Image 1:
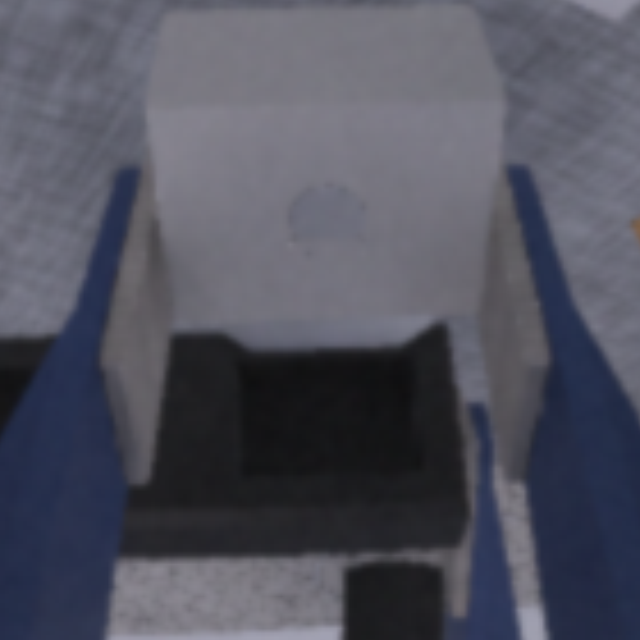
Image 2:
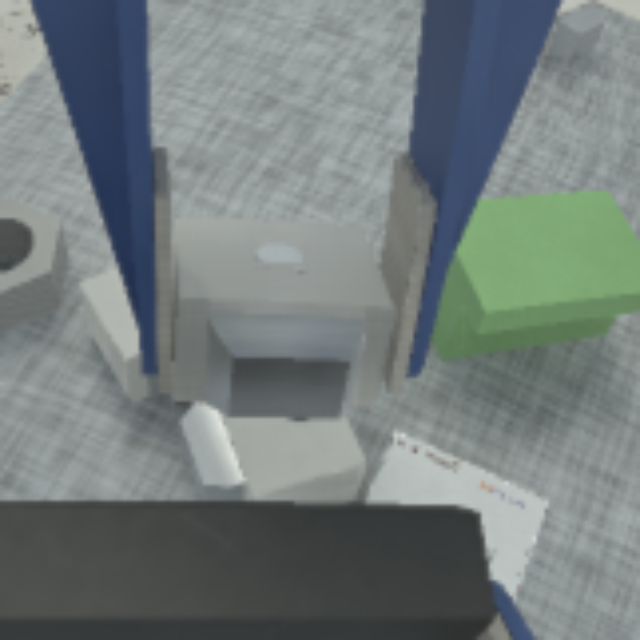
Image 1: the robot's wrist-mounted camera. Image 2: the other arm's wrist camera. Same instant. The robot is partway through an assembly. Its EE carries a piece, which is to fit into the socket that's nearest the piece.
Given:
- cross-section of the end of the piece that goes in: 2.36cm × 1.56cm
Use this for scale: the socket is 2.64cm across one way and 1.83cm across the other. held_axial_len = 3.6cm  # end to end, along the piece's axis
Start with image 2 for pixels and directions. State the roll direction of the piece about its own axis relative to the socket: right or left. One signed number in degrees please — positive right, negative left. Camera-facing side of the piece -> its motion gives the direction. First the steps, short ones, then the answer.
Across its leading end, its midline runs from x=230, y=387 to x=344, y=391
Matched to the socket, that would run from x=230, y=387 to x=344, y=391
So it's rolled about 0°
So: 0
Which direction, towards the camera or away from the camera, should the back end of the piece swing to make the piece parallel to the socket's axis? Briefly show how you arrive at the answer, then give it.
Leading end at x=288, y=389
30 mm back along its center line: x=269, y=285
If it were straight, that would be at x=272, y=250
The difference has a component of 30.4 px away from the camera
At about 3.95 px/mm, that's 30.4 / 3.95 = 7.7 mm
Its back end leans asin(7.7 / 30) = 15° that way, so its leading end points towards the camera
So: Towards
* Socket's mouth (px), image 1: x=327, y=414
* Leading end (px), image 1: x=324, y=314
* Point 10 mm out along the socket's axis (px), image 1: x=327, y=382
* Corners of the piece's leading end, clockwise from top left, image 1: x=252, y=284, x=392, y=280, x=400, y=345, x=251, y=350
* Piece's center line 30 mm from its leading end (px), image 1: x=323, y=101
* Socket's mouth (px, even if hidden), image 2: x=306, y=553
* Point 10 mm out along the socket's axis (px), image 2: x=300, y=490
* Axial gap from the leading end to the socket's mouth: 27.7 mm
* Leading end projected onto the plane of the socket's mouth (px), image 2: x=303, y=553
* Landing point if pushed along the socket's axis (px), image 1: x=324, y=415
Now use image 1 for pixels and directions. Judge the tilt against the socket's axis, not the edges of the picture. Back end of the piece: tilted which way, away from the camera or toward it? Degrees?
Away from the camera, 15°
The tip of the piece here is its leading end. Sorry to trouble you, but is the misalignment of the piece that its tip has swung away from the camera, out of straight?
No
